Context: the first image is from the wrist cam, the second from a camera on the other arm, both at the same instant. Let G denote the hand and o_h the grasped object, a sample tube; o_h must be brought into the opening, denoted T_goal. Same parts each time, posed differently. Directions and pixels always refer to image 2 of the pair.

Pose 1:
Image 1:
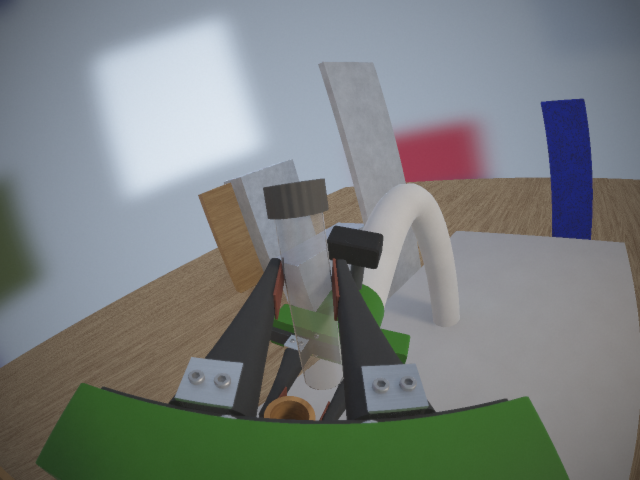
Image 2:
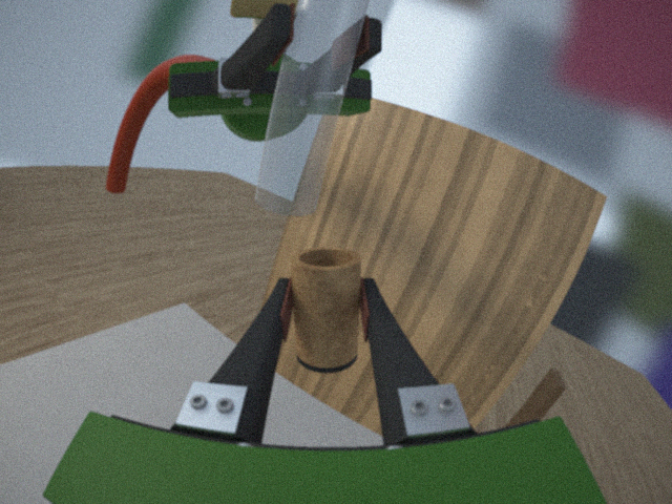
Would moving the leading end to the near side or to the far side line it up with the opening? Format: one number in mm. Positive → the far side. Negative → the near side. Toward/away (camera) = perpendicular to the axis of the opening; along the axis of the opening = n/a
17.9
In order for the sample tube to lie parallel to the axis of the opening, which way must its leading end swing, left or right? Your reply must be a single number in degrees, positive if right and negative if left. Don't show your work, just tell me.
13
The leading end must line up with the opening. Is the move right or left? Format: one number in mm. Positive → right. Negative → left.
16.6
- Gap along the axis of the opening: 27.1 mm

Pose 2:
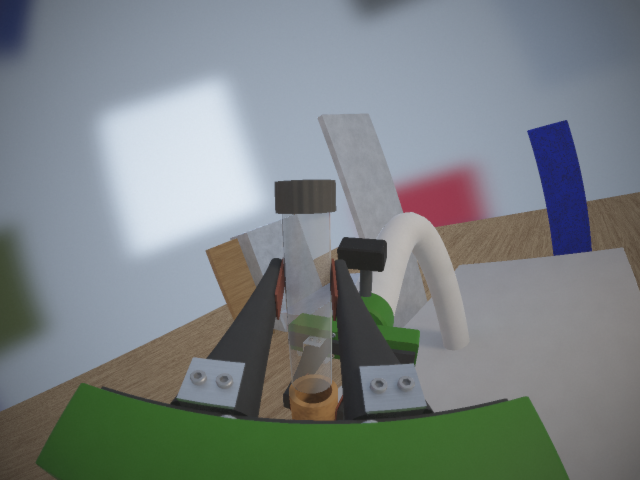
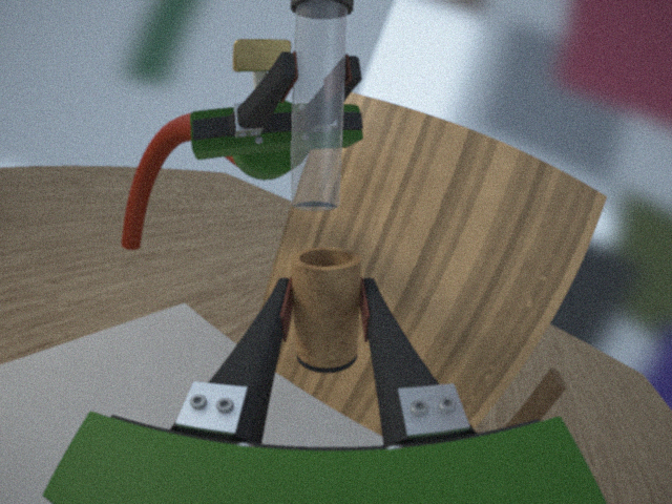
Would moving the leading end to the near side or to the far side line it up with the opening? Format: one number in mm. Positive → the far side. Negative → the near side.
-14.1
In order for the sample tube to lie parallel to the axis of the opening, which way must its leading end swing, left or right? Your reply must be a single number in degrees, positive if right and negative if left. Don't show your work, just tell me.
2
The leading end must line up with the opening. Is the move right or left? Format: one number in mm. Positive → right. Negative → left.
4.9
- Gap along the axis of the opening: 21.6 mm

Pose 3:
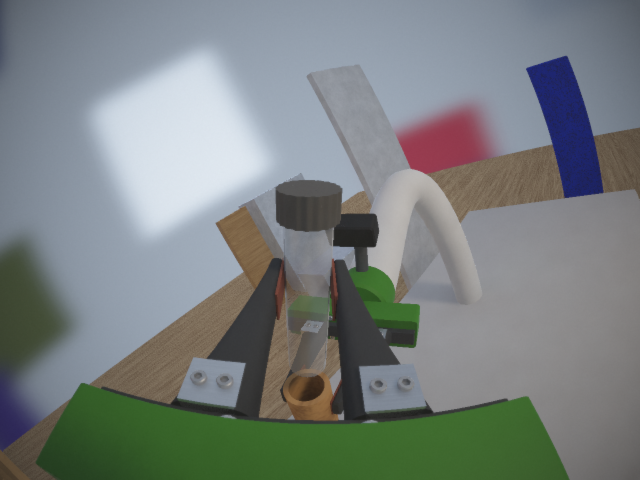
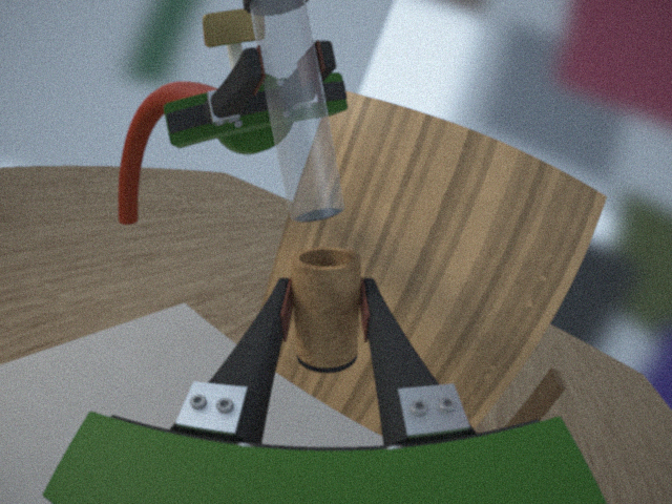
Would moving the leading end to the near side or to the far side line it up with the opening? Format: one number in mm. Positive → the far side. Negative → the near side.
4.0
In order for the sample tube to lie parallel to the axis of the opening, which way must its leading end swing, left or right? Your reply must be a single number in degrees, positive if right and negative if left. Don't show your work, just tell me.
-10
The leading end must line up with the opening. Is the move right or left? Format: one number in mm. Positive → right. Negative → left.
3.3
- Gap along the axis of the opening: 20.6 mm

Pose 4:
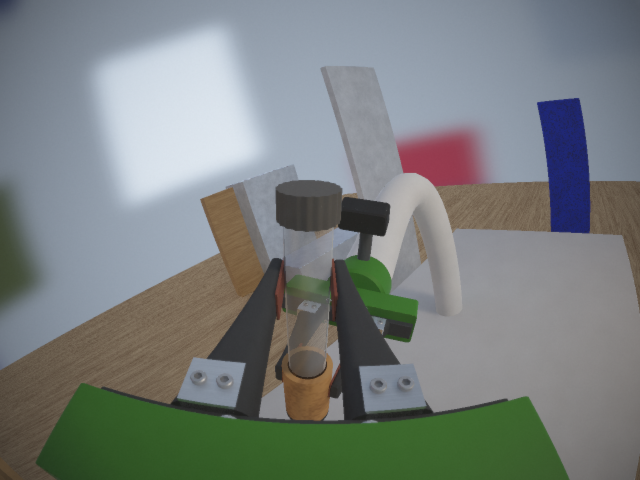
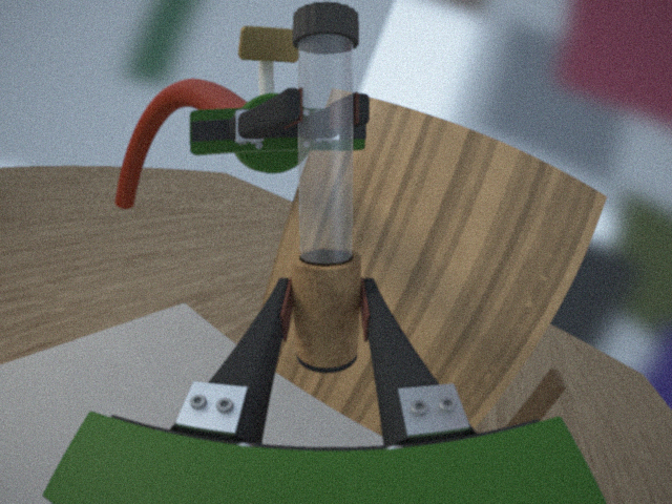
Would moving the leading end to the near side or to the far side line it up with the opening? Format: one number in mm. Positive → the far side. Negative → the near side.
0.0
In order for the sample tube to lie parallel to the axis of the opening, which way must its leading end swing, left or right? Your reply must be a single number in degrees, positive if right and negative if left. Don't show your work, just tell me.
0
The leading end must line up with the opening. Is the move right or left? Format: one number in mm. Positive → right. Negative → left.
0.0
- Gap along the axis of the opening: 0.2 mm

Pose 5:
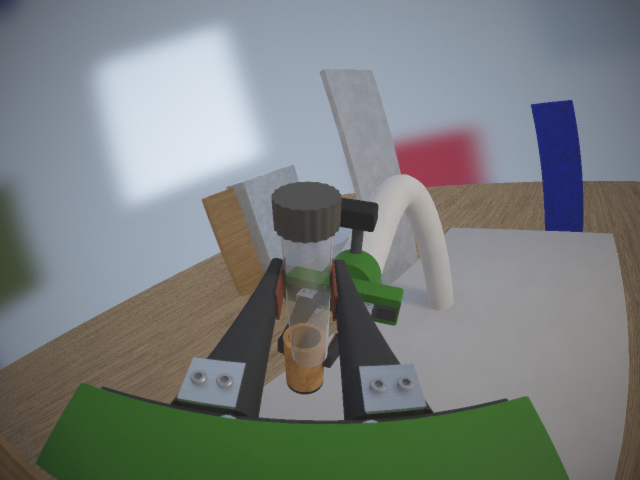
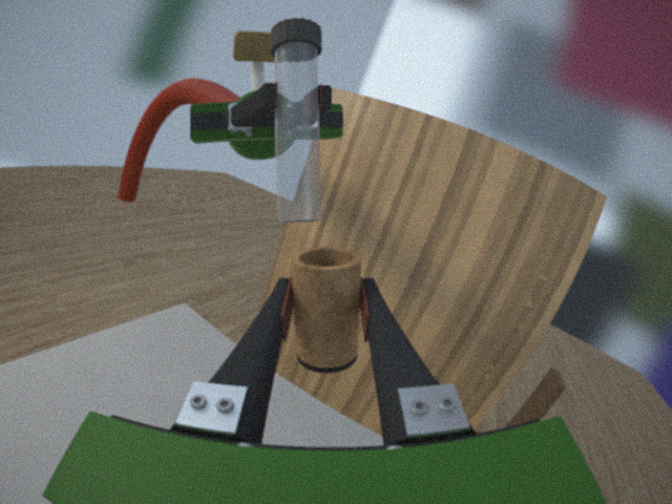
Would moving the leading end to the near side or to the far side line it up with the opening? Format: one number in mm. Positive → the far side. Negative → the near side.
-25.4
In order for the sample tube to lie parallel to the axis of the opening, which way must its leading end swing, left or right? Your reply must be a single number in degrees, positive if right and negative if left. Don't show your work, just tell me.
-1
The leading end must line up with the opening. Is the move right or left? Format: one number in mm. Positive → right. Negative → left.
12.4
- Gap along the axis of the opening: 12.1 mm

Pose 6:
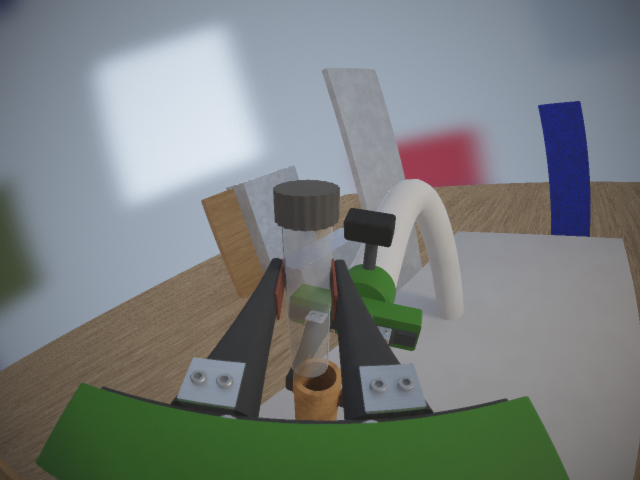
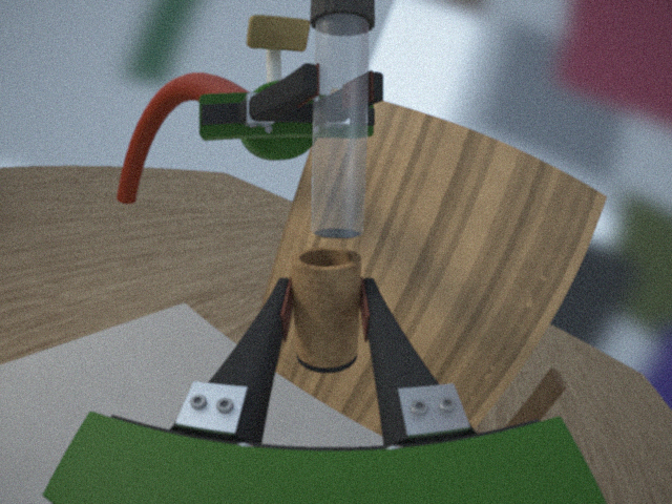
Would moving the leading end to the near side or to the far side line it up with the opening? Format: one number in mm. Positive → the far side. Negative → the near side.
-1.1
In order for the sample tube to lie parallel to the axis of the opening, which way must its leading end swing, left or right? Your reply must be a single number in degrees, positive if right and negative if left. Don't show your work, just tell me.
1
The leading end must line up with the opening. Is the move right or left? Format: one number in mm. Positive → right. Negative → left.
-5.1
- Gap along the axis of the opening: 11.1 mm
